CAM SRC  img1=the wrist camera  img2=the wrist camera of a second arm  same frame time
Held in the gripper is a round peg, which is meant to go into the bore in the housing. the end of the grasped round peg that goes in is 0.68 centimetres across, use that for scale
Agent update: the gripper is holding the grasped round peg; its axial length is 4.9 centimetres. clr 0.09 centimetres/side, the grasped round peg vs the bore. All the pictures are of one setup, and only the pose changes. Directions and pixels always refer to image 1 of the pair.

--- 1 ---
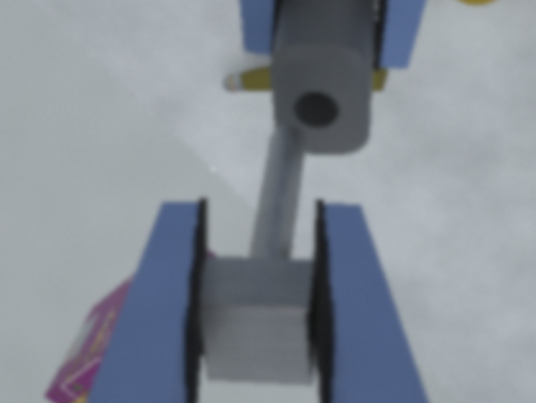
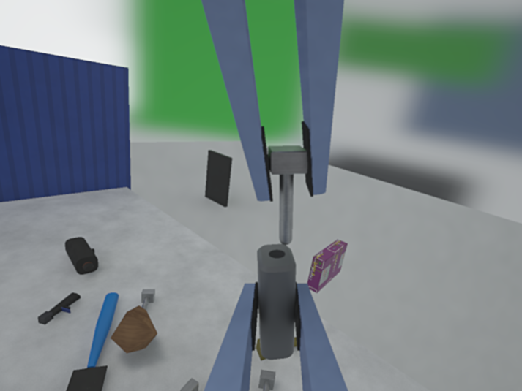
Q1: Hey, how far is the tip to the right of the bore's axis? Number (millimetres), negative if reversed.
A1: -4
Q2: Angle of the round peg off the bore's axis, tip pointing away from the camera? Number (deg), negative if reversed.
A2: 0
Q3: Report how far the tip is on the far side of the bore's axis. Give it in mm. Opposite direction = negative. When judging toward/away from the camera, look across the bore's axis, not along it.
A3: 3

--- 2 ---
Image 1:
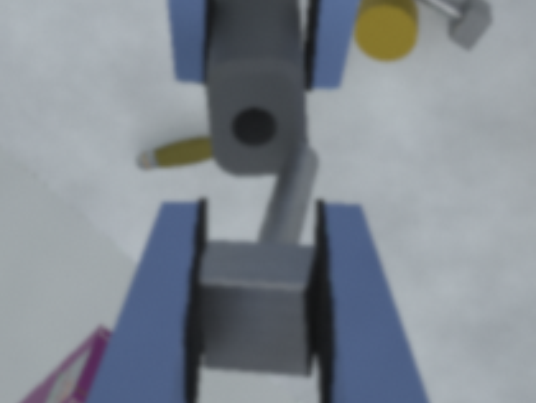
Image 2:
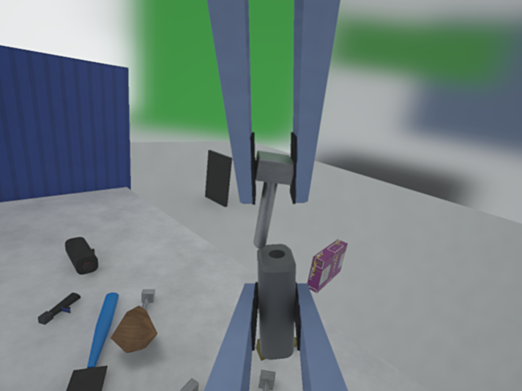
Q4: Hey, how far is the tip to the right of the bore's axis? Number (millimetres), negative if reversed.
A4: 9
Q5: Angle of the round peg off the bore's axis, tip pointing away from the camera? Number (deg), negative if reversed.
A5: 3
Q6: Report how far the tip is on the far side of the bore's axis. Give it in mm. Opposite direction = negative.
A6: 5

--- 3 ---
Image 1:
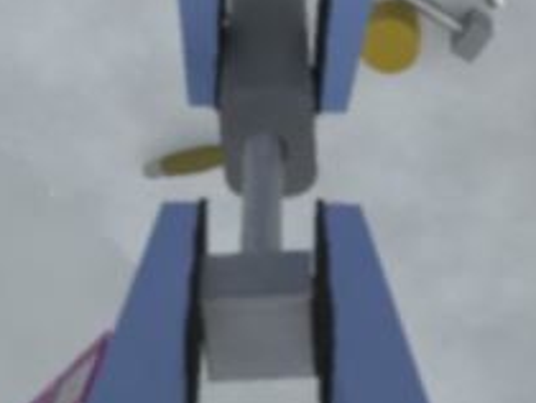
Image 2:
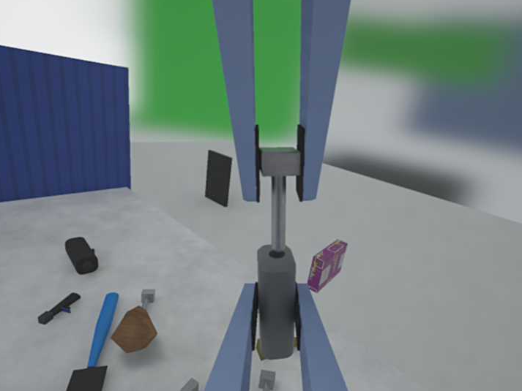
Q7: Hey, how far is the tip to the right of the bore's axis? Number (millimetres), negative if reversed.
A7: 0
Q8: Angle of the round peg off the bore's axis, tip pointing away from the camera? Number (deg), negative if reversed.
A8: -2
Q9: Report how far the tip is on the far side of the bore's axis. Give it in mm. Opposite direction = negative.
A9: -6

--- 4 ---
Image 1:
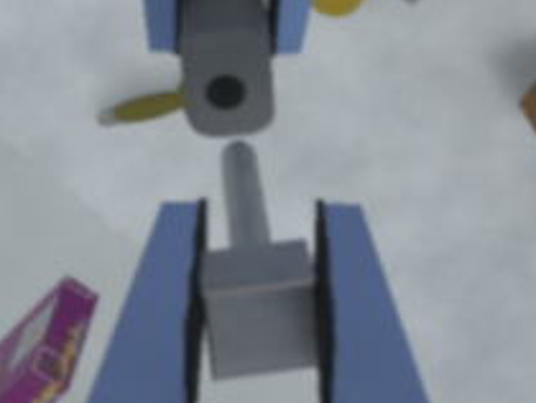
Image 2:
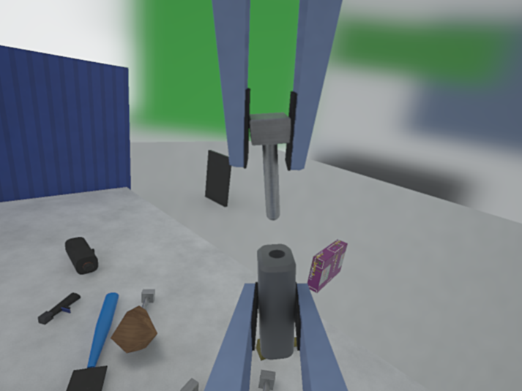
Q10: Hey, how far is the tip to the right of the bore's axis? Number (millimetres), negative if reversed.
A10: 2
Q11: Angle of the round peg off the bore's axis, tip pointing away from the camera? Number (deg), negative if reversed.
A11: 5
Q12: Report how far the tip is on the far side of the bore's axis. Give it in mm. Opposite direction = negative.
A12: 0

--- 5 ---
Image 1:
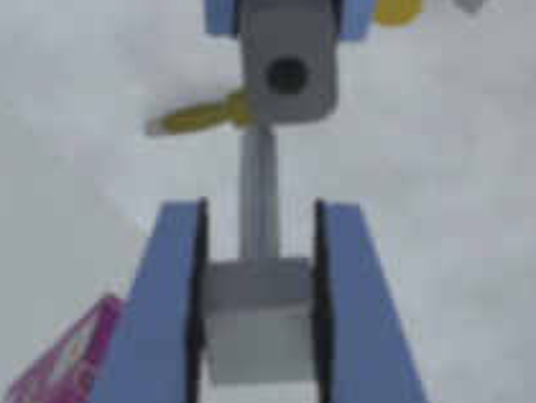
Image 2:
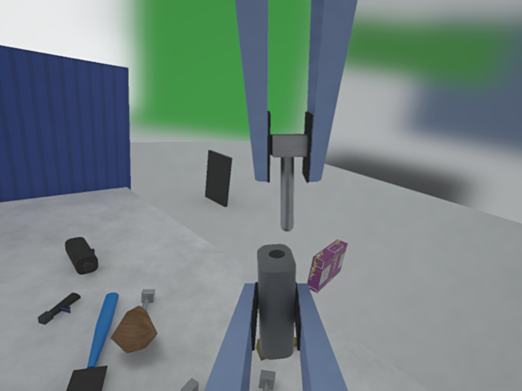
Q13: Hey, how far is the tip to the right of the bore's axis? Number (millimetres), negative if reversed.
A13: -6
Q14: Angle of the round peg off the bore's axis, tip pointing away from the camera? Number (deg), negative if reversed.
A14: -6
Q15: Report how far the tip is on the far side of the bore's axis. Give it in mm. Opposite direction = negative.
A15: 5
